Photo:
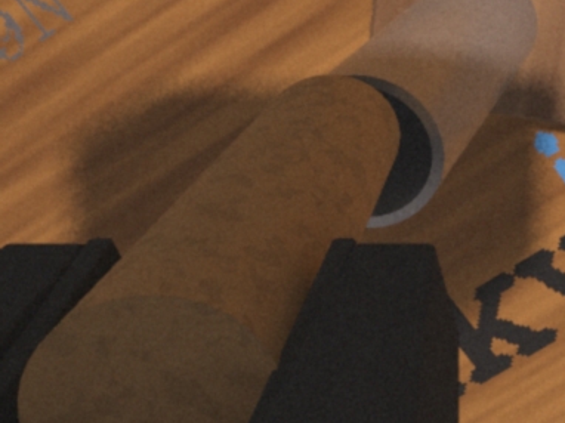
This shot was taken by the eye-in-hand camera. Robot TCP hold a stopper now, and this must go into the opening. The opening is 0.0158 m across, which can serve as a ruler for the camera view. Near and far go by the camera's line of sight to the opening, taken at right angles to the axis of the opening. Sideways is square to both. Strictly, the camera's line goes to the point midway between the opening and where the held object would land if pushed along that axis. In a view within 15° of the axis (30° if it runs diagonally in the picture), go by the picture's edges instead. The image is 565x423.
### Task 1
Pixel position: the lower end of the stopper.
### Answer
[331, 136]
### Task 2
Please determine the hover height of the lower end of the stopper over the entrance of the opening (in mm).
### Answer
2 mm
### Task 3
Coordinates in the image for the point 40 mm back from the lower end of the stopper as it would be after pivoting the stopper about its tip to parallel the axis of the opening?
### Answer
[67, 393]
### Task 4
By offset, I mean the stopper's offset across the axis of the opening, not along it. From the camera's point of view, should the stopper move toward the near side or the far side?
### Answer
Toward the far side.
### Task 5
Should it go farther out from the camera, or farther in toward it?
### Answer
Farther out from the camera, 1 mm.
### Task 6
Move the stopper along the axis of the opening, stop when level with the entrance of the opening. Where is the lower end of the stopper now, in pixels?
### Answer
[341, 126]
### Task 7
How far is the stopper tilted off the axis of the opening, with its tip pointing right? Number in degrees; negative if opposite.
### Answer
-6
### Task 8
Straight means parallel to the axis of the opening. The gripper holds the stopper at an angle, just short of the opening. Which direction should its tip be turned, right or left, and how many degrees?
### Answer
Right, 6 degrees
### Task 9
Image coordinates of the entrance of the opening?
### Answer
[362, 152]
